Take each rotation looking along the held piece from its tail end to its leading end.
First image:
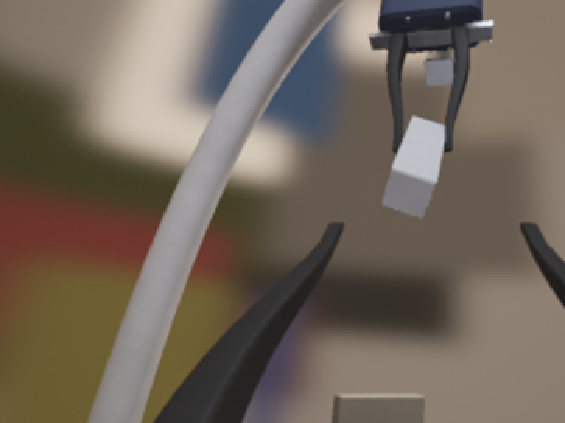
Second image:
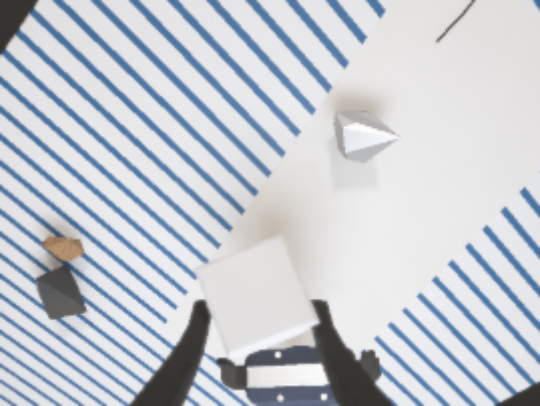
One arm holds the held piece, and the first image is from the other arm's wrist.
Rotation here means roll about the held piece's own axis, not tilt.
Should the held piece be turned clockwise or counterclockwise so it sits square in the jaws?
clockwise
